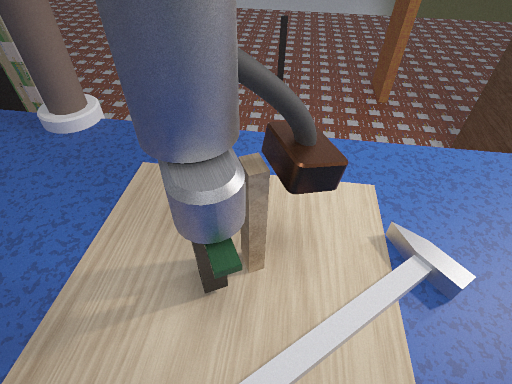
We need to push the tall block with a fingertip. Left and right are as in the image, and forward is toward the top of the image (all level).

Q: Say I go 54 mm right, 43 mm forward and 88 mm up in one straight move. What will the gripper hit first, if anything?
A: The tall block
